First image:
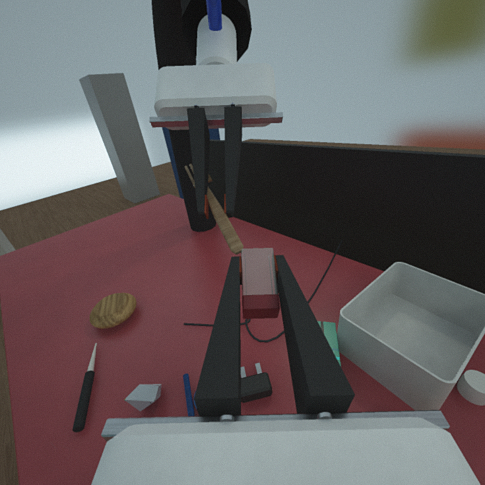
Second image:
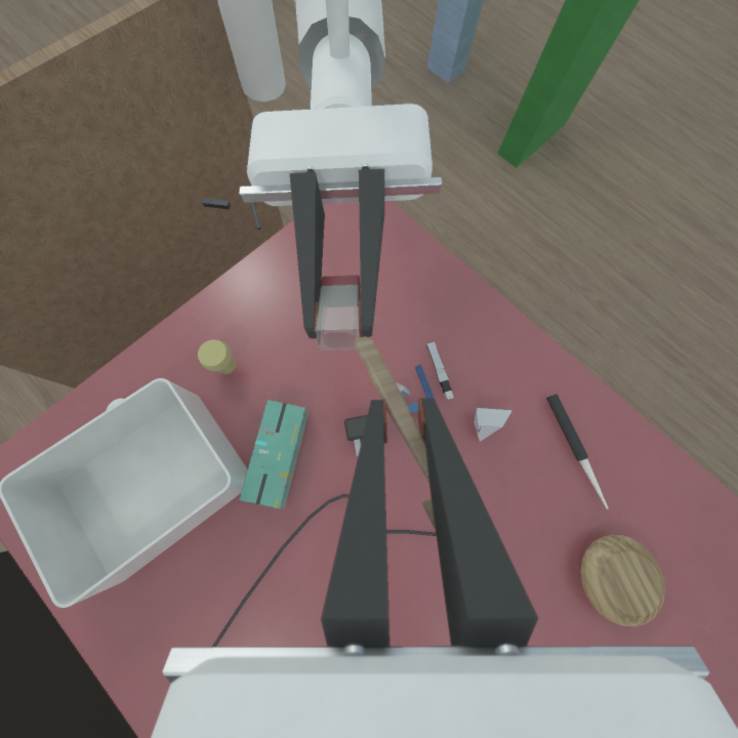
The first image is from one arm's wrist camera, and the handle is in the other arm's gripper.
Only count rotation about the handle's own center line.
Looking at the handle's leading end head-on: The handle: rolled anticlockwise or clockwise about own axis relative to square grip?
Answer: Anticlockwise
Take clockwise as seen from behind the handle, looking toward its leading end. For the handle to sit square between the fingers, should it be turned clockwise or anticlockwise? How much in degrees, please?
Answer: 9° anticlockwise
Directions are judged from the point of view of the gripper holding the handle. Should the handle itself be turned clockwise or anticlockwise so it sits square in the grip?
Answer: Anticlockwise
